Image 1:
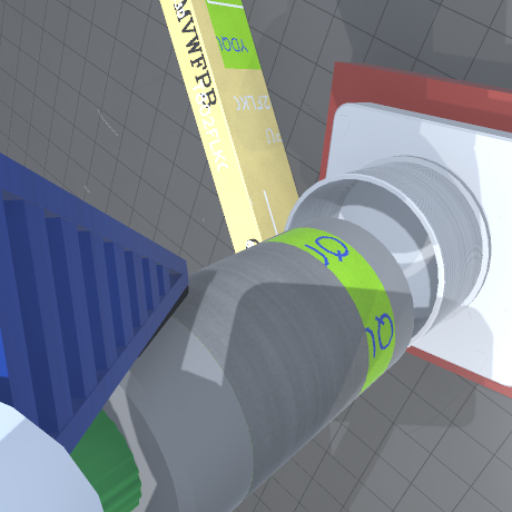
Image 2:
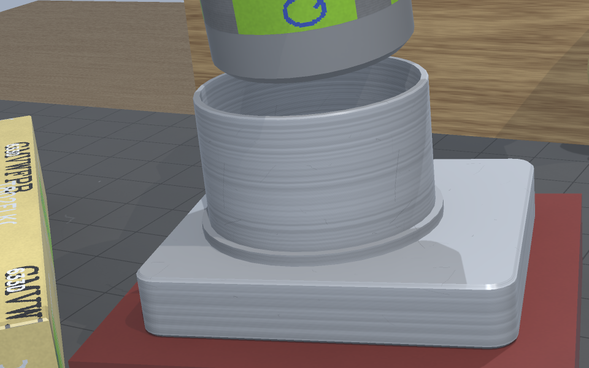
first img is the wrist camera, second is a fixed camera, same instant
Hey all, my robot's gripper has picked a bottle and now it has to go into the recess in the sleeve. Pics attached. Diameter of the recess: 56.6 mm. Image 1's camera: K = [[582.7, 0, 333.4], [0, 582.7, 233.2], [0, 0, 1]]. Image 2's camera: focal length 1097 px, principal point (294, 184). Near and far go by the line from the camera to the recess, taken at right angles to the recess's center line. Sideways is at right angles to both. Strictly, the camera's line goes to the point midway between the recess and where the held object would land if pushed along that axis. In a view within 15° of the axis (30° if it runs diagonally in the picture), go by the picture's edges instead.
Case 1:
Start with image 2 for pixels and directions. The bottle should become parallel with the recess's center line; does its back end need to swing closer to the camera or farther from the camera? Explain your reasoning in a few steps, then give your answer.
If it were straight, the bottle would be seen about 77° from end-on
It's seen about 72° from end-on
Its back end leans 77 - 72 = 5° closer to the camera, so its leading end points farther from the camera
So: Farther
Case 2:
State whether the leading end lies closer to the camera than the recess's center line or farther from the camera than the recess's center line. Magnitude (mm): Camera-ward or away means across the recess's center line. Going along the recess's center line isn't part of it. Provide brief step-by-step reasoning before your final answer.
Image 2: leading end at (313, 48), recess at (309, 82)
Image 1: leading end at (344, 294), recess at (355, 267)
Let g be the gap along the axis, d the offset away from image 2's camera, and s the offset to the right in image 2
s ≈ 1.8 mm
In image 2 it looks 8.4 mm out along the axis: 0.97 g + 0.26 d = 8.4
In image 1 it looks 6.0 mm across the axis (down is positive): -0.9 d + 0.44 s = 6.0
Solving: g = 10.2 mm, d = -5.8 mm
So: 5.8 mm closer
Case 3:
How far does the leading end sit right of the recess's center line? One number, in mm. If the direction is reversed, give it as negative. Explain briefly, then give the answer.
Leading end at (313, 48), recess at (309, 82)
Gap along the axis ≈ 10.2 mm
Pushed straight in, it lands at (317, 87)
Its miss has a component of 7.0 px right
Scale that way ≈ 3.96 px/mm
Offset = 7.0 / 3.96 = 1.8 mm
So: 1.8
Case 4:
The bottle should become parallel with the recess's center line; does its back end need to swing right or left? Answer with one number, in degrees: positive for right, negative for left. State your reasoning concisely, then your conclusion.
Leading end at (313, 48)
10 mm back along its center line: (307, 9)
If it were straight, that would be at (309, 7)
The difference has a component of 2.7 px left
At about 4.12 px/mm, that's 2.7 / 4.12 = 0.7 mm
Its back end leans asin(0.7 / 10) = 4° that way, so its leading end points right
So: 4
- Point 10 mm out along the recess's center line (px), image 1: (338, 275)
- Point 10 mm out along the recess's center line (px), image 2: (306, 44)
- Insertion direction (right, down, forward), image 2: [0.10, 0.93, 0.34]
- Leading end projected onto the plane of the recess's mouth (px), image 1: (361, 285)
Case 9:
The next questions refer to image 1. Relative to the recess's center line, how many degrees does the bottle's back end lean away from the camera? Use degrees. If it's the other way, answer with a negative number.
6
